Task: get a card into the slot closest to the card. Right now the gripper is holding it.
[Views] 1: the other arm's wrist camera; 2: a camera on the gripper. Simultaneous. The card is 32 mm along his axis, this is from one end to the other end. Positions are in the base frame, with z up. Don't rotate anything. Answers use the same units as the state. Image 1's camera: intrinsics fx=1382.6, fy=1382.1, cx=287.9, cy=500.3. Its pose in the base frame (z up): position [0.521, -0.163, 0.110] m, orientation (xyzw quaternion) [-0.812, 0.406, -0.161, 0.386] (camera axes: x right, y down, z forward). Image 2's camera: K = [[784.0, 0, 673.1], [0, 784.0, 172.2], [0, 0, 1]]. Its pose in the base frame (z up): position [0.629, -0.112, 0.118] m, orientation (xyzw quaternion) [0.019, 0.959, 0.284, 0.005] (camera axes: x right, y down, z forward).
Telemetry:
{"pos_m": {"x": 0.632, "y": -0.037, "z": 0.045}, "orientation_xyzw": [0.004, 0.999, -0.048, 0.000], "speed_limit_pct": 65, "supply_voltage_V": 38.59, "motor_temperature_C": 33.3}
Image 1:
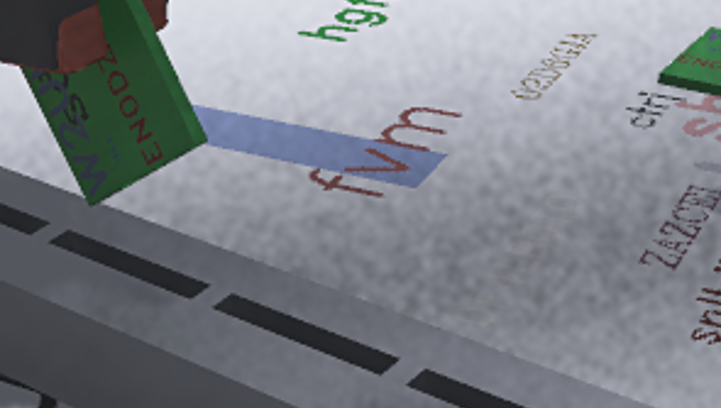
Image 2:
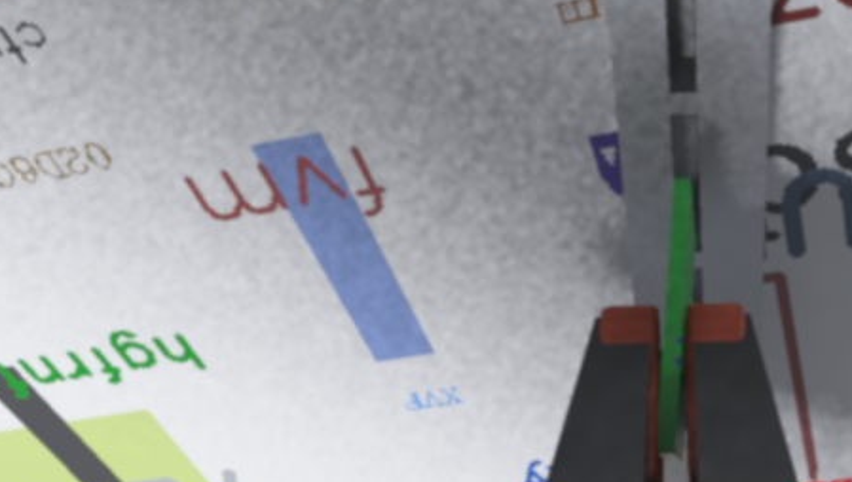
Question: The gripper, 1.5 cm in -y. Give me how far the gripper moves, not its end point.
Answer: {"x": 0.000, "y": -0.015, "z": 0.000}
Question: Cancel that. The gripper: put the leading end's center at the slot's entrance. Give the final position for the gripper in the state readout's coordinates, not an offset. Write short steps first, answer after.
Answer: Now at {"x": 0.632, "y": -0.037, "z": 0.045}
Move by {"x": 0.000, "y": 0.006, "z": -0.014}
x: 0.632 + 0.000 = 0.632
y: -0.037 + 0.006 = -0.031
z: 0.045 - 0.014 = 0.031
=> {"x": 0.632, "y": -0.031, "z": 0.031}
